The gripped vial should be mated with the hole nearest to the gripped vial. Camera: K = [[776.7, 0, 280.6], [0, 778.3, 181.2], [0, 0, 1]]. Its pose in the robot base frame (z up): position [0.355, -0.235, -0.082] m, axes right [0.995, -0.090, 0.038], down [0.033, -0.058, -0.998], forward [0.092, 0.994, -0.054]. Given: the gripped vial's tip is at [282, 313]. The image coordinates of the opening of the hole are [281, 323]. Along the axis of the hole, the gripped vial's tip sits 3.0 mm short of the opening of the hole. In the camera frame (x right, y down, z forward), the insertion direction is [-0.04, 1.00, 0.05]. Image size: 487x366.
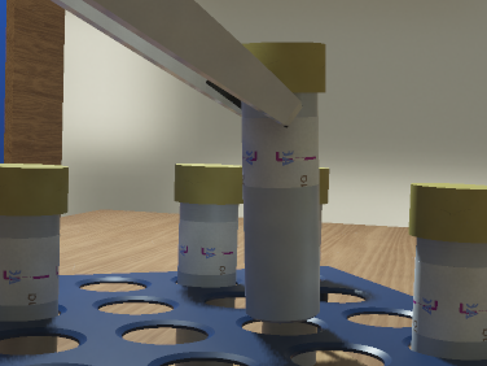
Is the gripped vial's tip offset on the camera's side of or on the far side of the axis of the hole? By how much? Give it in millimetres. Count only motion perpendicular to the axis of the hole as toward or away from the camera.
Far side, 0.3 mm

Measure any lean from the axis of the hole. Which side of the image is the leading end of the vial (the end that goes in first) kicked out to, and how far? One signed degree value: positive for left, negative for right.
-3°

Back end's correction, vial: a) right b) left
a

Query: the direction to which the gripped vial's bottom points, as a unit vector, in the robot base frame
[0.06, 0.05, -1.00]

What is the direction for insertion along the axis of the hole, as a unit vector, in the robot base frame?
[0.00, 0.00, -1.00]

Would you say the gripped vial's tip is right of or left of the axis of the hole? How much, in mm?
Right, 0.2 mm

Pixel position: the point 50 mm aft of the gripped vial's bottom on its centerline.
[280, 149]

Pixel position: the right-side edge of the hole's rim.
[322, 325]

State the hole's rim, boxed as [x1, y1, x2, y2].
[241, 314, 321, 333]

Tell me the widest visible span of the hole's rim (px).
80 px

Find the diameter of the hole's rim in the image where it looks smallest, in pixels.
19 px

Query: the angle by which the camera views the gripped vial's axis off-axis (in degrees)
74°

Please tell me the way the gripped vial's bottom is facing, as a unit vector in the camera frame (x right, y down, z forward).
[0.01, 0.99, 0.11]

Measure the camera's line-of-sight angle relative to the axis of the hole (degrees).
77°

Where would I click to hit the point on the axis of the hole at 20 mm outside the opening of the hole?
[284, 258]

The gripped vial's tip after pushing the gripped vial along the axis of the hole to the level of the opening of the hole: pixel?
[282, 323]
